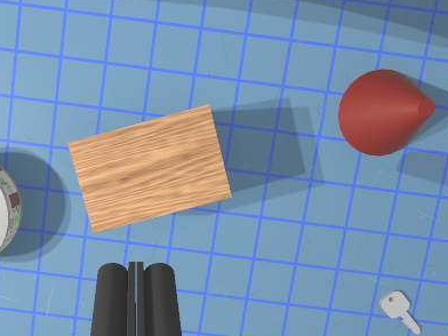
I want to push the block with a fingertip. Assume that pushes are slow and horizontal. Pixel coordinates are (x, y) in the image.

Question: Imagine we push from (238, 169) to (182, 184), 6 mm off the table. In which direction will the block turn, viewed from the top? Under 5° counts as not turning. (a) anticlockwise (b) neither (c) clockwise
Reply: c
